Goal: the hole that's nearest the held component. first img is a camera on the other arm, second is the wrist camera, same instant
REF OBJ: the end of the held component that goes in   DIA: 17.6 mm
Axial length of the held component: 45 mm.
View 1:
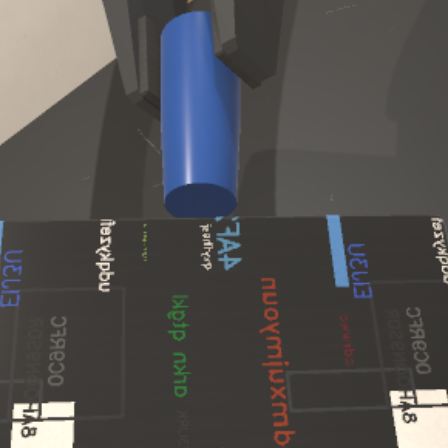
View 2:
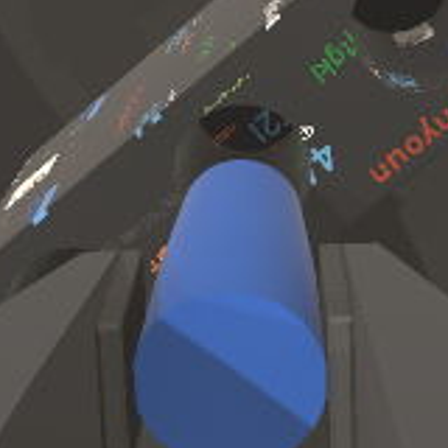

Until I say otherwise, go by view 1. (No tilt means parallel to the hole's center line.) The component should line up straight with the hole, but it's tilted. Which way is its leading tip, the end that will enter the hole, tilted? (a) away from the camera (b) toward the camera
b

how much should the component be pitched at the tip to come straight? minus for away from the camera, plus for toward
-2.3°

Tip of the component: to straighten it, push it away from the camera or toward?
Away

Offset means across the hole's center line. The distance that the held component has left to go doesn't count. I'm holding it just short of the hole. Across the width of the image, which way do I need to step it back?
To the left.

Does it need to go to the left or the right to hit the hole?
left

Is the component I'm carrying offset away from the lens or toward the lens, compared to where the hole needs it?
It's offset away from the lens.

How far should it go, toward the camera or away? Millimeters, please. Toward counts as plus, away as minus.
+2 mm

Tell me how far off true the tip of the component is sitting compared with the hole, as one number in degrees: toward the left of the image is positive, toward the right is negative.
2.1°

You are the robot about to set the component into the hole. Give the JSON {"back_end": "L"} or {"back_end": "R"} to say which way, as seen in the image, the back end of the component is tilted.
{"back_end": "R"}

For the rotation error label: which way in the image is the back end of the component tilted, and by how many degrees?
Right, 2.1°
